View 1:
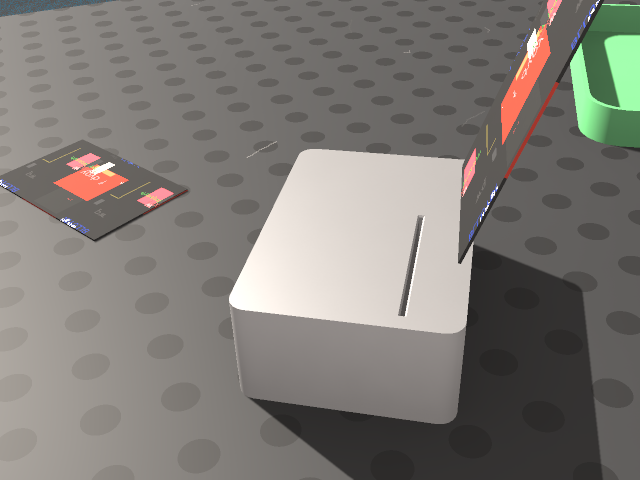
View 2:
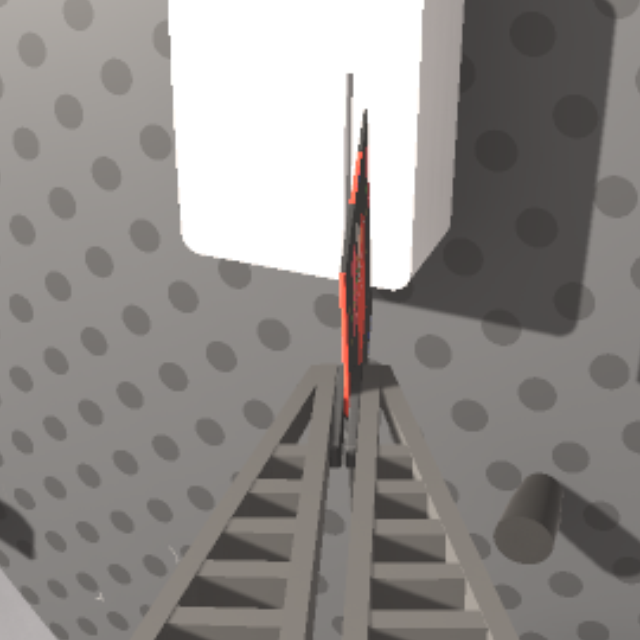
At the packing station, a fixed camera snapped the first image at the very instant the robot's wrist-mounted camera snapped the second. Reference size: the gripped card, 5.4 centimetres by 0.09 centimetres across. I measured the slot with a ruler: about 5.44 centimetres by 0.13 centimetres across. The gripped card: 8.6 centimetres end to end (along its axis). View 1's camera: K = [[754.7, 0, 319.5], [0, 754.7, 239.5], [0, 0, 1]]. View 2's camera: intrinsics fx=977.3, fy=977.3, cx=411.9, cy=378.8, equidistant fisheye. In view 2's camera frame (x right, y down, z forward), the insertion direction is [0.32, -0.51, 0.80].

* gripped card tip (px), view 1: [461, 210]
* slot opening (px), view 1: [412, 261]
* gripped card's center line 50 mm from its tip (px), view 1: [535, 65]
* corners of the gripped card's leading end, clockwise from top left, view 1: [461, 167], [464, 168], [460, 261], [457, 260]
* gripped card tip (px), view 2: [368, 213]
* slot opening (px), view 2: [348, 171]
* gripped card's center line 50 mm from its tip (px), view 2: [358, 312]
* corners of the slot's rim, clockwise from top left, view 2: [347, 77], [352, 78], [349, 259], [344, 258]
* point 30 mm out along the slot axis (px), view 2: [301, 212]
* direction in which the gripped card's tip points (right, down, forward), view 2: [0.00, -0.55, 0.84]
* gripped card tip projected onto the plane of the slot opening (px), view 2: [397, 183]
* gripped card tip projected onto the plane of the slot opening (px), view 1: [456, 267]
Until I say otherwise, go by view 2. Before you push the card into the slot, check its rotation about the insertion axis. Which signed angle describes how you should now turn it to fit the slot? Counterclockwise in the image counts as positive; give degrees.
-2°
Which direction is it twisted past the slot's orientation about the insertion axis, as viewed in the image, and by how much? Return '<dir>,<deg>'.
counterclockwise,2
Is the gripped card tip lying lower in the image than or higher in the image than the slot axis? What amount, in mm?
lower, 1.8 mm
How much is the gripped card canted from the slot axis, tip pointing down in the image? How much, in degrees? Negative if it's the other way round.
-1
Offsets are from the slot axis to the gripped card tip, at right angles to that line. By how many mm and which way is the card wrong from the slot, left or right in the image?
14.1 mm right
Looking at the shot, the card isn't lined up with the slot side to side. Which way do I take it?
Left
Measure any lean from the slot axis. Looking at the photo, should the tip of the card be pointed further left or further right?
It should be pointed further right.
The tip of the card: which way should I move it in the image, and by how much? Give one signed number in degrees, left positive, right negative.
-19°
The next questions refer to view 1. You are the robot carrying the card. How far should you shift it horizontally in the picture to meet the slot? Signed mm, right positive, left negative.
-14.1 mm
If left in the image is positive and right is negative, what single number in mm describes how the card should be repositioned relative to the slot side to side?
+14.1 mm
